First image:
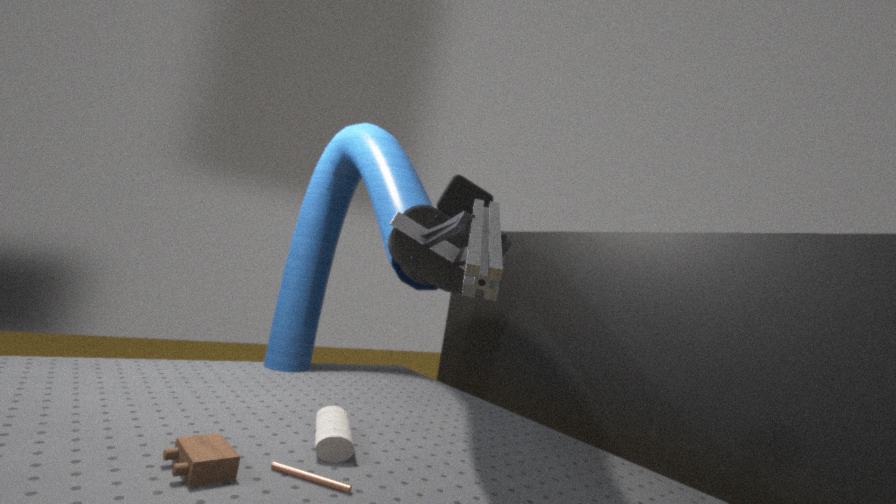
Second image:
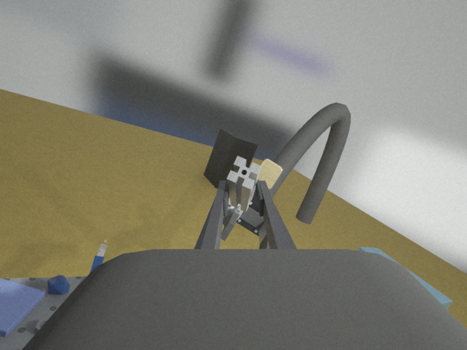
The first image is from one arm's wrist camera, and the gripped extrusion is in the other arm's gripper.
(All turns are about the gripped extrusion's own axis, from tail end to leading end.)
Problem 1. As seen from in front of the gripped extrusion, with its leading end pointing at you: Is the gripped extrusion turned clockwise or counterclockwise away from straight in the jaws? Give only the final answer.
counterclockwise
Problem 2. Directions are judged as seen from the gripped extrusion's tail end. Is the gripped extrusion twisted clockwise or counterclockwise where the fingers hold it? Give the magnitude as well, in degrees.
clockwise, 24 deg
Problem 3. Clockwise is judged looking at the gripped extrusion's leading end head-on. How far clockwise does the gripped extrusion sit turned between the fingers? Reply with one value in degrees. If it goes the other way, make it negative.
-24
